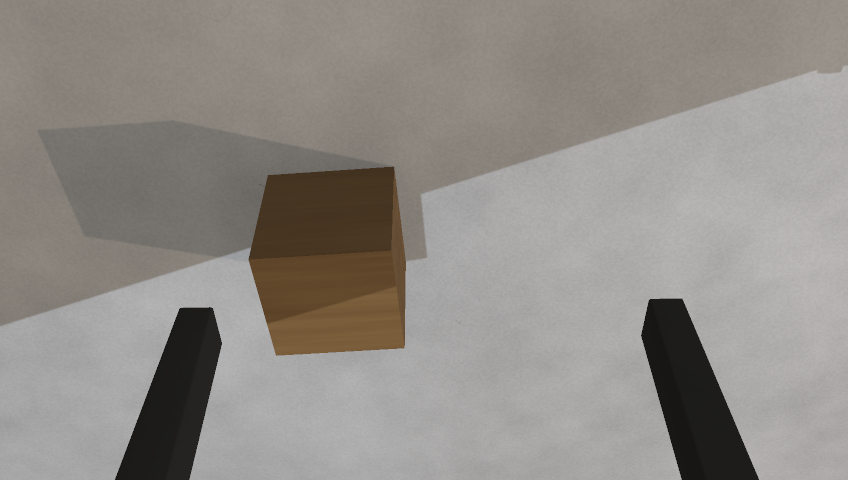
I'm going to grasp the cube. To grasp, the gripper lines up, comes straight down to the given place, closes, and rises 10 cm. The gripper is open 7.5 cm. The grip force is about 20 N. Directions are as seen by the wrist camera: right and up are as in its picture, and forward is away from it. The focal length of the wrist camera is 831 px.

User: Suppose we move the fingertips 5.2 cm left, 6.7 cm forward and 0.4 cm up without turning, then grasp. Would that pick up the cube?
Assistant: No

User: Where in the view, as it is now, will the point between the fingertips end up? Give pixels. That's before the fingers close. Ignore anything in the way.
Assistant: [227, 281]

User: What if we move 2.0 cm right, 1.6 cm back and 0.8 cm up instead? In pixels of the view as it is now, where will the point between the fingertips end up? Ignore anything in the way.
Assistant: [562, 283]

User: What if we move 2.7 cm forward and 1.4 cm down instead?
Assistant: [429, 376]
